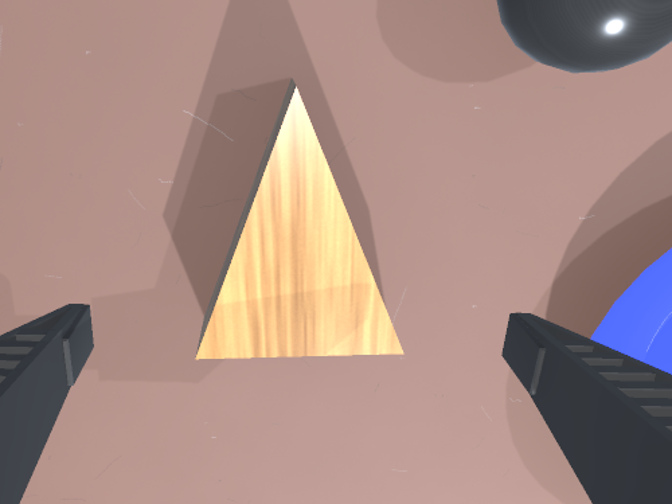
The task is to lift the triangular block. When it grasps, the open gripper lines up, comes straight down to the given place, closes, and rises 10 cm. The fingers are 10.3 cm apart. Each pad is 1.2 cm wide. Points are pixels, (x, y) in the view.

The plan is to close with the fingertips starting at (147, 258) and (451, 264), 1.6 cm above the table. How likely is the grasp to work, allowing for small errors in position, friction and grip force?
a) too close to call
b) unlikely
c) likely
c
